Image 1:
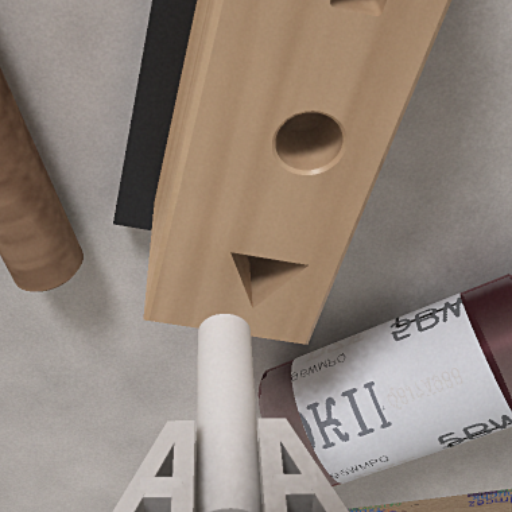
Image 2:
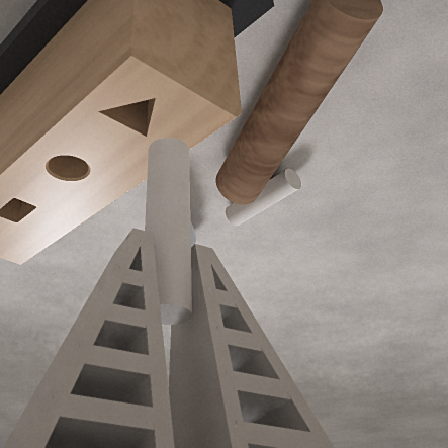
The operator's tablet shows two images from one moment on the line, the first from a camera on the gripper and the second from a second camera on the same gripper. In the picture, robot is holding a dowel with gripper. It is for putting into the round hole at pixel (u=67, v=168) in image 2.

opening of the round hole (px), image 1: x=309, y=143
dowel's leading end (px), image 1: x=224, y=332
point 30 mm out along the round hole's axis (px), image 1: x=332, y=254
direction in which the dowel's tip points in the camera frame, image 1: [-0.01, -0.60, 0.80]
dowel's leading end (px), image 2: x=168, y=150
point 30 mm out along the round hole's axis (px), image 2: x=52, y=267
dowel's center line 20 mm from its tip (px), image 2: x=167, y=224
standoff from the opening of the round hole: 11.0 mm
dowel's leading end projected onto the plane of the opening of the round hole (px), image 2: x=169, y=115
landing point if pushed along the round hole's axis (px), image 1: x=223, y=293

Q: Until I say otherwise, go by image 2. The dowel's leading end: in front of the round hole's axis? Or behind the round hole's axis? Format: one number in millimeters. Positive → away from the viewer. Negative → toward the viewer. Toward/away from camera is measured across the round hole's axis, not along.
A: -27.5

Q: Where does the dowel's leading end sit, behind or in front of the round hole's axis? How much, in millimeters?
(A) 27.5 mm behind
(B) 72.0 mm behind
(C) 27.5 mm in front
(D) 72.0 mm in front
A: C
